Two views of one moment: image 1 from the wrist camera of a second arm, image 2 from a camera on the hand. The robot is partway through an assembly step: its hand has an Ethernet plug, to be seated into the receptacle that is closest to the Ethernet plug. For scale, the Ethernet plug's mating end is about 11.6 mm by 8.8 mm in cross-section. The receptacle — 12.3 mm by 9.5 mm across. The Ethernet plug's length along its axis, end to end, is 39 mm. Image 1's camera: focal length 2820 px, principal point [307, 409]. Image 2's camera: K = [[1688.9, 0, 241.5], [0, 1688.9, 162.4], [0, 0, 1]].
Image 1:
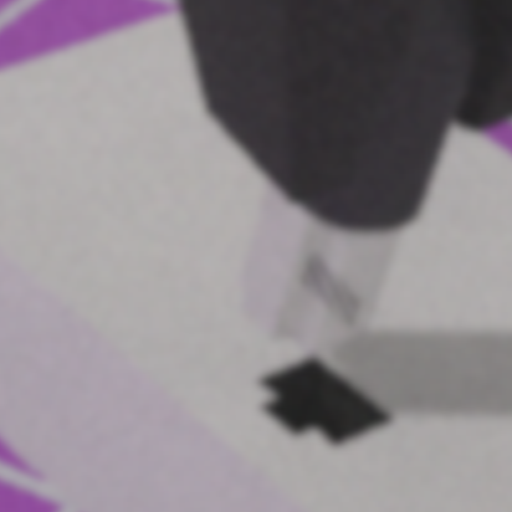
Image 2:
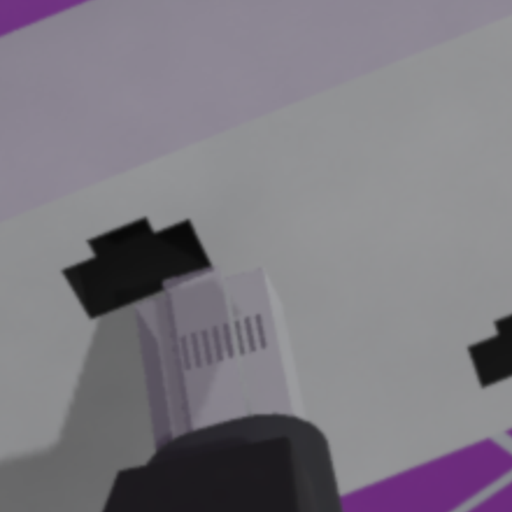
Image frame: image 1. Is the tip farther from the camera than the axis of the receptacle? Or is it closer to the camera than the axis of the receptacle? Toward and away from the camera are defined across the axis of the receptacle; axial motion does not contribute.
Farther
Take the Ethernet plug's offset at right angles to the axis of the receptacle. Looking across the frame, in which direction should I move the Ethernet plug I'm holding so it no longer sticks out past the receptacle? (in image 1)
To the right.
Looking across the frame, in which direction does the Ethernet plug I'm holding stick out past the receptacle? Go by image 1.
To the left.
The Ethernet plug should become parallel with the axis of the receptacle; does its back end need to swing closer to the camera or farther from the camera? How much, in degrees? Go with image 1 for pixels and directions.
Closer, 1.0°
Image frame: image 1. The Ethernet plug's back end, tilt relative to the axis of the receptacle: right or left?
Right
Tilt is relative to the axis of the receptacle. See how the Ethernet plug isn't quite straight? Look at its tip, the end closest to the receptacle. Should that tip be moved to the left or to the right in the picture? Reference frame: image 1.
Right
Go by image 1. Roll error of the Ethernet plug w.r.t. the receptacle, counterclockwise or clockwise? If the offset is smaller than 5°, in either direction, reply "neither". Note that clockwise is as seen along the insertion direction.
neither
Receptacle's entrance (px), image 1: [325, 399]
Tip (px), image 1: [298, 315]
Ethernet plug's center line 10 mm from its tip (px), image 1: [326, 230]
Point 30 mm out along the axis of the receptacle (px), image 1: [346, 131]
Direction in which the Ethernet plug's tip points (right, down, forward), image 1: [-0.26, 0.76, 0.59]
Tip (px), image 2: [208, 302]
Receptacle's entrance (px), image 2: [138, 270]
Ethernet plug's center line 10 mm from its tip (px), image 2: [226, 402]
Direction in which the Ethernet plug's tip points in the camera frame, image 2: [-0.16, -0.79, 0.60]
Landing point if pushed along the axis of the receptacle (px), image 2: [193, 251]
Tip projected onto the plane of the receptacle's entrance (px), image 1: [294, 371]
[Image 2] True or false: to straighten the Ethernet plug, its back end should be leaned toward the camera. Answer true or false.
true
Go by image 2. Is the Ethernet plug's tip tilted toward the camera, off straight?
Yes.
